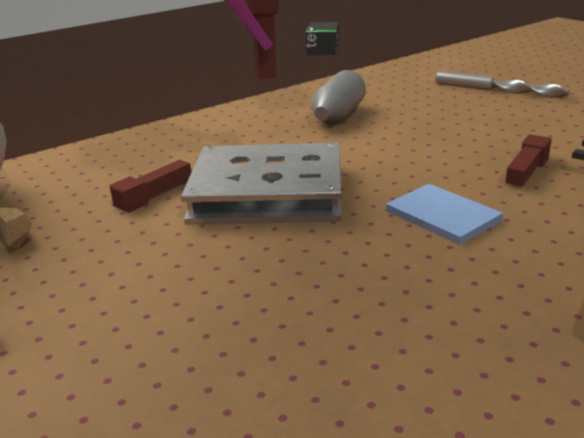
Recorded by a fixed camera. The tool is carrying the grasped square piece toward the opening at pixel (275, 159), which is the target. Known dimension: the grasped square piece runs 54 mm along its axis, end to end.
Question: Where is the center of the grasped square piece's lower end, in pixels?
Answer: (265, 76)
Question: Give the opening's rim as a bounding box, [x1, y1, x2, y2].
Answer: [265, 155, 285, 163]
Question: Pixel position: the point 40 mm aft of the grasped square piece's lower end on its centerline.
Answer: (262, 6)
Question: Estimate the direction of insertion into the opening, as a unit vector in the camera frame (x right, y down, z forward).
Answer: [0.05, 0.87, 0.48]
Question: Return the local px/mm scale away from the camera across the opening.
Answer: 0.6
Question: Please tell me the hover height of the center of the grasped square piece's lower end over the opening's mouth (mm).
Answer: 50 mm
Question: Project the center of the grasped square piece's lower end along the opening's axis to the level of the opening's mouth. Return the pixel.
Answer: (271, 153)
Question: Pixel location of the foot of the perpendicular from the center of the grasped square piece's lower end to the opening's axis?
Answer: (269, 80)
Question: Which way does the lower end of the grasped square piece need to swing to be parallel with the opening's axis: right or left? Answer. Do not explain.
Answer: right
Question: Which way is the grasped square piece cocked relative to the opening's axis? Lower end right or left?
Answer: left
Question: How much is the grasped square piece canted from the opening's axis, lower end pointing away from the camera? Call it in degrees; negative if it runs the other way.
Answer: 1
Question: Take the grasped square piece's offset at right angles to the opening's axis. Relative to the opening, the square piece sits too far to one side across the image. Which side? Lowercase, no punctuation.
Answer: left
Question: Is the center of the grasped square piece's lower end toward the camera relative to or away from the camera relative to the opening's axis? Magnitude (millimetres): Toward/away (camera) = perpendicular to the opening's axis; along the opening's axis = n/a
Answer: away, 10 mm
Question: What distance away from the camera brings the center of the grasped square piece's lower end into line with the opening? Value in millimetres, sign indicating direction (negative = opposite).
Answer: -10
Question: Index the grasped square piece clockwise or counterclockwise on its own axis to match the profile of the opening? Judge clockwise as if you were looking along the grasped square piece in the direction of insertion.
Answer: clockwise
